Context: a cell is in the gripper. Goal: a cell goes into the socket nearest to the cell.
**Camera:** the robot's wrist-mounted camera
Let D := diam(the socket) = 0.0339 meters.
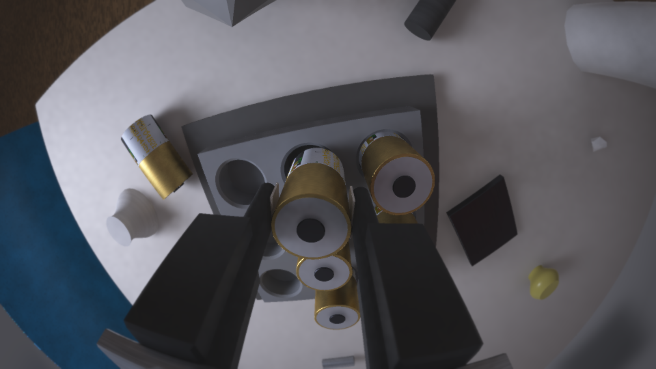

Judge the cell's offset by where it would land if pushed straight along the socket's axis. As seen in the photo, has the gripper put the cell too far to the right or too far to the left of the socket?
It has put it too far to the right.
